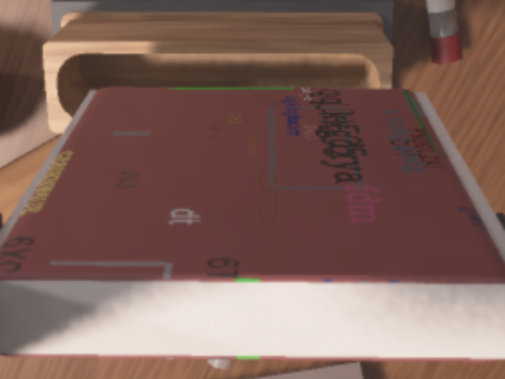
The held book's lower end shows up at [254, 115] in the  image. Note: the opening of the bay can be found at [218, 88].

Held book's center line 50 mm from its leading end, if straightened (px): [254, 186]
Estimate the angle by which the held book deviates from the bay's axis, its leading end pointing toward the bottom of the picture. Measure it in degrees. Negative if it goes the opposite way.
-2
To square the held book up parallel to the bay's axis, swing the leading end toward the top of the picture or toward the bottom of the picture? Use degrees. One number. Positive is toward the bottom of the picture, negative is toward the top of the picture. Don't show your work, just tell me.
+2
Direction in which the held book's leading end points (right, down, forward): [0.02, -0.38, 0.92]
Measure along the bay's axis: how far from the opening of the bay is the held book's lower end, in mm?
Can't tell exactly when looking along the axis: about 11 to 37 mm. A side view would settle it.
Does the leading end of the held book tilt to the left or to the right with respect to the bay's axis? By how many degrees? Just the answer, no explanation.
Right, 1 degree
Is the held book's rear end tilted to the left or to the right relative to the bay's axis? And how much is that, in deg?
Left, 1 degree
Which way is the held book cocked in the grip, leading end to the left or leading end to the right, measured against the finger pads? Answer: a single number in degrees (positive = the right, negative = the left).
+1
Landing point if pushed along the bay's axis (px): [254, 91]
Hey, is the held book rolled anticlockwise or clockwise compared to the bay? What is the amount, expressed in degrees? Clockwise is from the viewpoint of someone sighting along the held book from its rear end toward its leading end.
0 degrees
